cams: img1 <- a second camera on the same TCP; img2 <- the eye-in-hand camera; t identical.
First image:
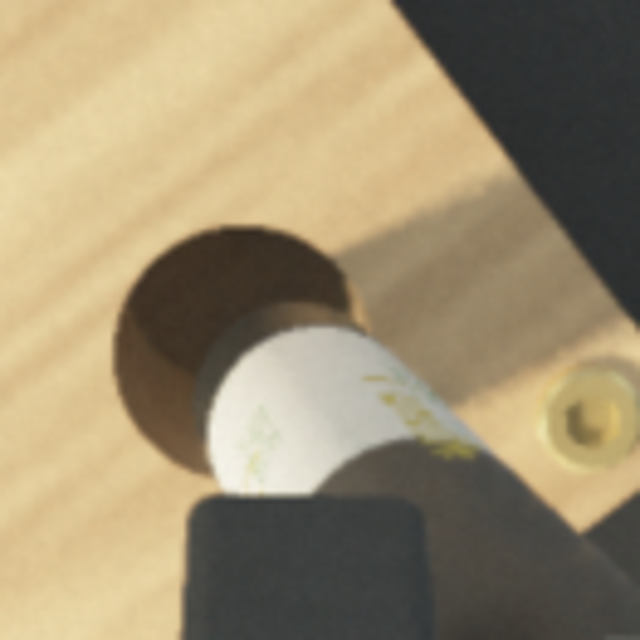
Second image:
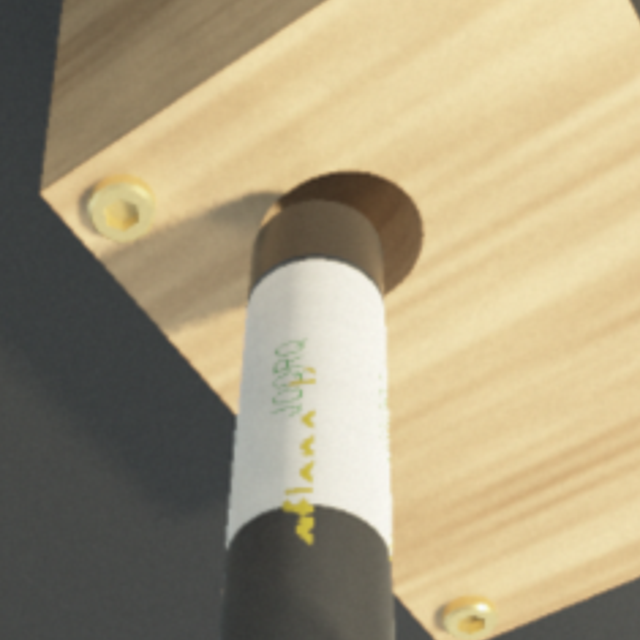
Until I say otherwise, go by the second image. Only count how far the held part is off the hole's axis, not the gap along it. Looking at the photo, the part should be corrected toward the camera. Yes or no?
No
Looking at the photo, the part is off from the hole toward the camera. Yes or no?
Yes
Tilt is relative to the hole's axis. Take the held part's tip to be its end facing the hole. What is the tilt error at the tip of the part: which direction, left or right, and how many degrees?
Right, 5°
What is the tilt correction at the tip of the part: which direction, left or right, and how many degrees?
Left, 5°
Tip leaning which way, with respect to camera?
Away from the camera.
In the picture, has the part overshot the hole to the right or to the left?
It has overshot to the left.
